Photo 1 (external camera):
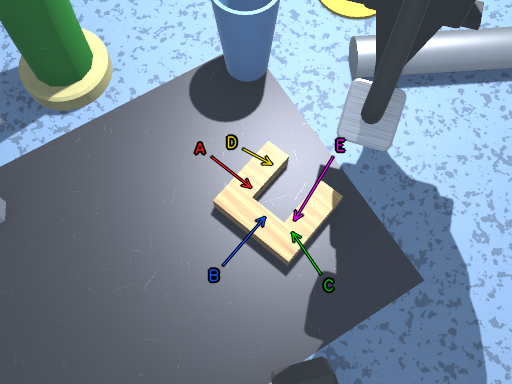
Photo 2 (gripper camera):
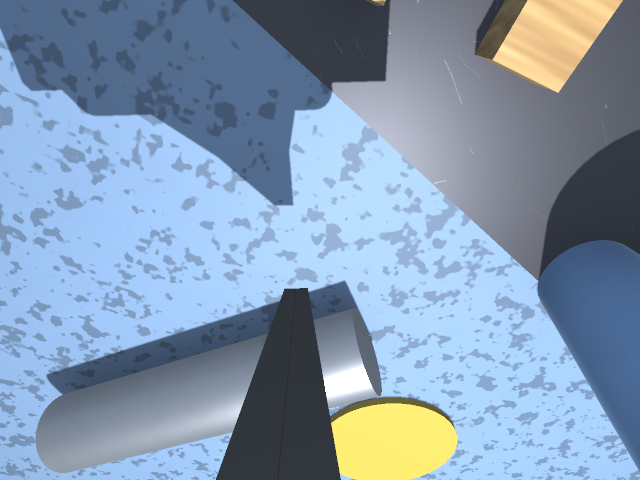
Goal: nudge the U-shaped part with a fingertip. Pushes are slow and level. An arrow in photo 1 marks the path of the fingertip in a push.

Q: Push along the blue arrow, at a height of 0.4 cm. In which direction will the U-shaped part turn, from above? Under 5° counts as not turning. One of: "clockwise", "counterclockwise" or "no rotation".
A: no rotation
